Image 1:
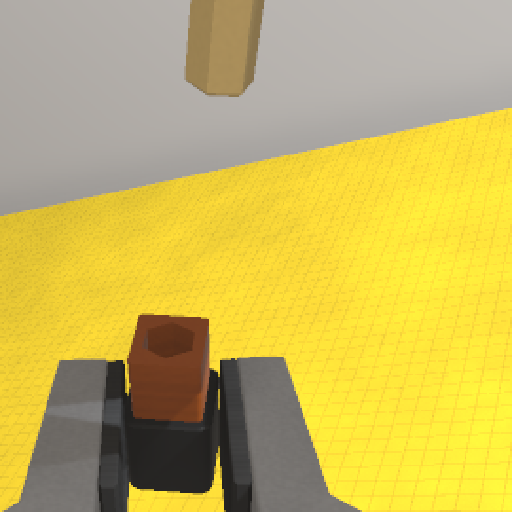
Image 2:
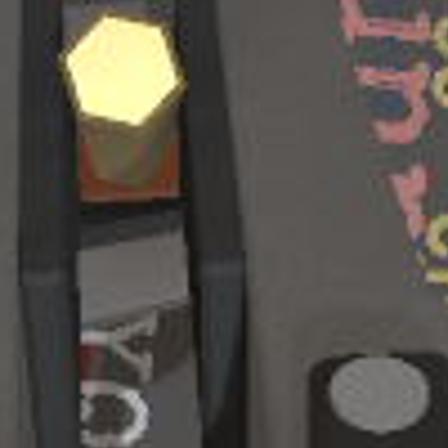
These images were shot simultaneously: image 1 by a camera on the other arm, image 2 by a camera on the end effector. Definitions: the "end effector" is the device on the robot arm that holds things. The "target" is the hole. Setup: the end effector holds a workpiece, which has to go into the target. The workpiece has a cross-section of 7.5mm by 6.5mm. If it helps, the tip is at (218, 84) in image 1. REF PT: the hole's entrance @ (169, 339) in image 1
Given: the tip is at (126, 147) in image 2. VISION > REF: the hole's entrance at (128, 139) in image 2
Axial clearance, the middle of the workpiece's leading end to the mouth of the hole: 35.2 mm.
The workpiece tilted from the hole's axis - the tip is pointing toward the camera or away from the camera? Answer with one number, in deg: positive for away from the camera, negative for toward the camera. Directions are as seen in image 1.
0.7
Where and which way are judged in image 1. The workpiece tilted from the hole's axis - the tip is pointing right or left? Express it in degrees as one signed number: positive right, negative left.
-5.9
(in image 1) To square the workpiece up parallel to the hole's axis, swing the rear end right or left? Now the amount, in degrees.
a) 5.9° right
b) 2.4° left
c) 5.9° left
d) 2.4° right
c
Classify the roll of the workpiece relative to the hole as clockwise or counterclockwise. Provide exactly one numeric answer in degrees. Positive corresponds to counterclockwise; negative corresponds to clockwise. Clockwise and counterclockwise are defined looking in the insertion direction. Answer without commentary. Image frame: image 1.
-15.8
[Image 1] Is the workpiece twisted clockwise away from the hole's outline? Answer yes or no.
Yes
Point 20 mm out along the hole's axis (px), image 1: (162, 208)
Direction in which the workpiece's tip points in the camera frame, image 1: [-0.11, 0.67, 0.74]
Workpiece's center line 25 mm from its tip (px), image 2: (125, 126)
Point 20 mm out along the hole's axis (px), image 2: (126, 104)
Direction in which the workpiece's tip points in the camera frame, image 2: [-0.06, 0.02, 1.00]
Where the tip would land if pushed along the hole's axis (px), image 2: (129, 203)
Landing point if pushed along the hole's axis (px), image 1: (218, 344)
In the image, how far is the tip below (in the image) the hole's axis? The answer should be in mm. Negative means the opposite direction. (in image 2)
7
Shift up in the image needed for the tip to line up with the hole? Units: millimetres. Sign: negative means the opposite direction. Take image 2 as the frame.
7
